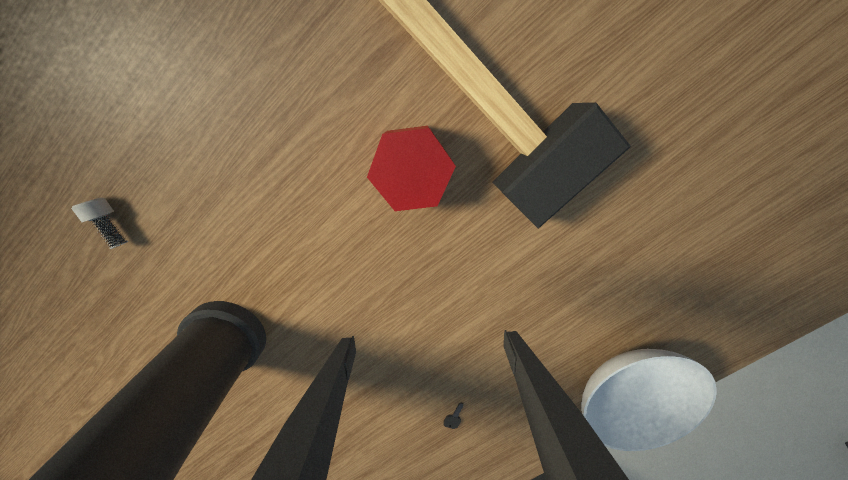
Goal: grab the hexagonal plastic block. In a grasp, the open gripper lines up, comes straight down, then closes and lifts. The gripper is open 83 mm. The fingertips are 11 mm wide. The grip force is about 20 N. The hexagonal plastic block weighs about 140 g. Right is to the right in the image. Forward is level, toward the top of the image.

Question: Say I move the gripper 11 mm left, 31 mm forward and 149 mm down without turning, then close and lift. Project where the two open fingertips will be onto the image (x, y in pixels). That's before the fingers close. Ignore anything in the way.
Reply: (370, 211) and (457, 207)

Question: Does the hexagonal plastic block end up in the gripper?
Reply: No
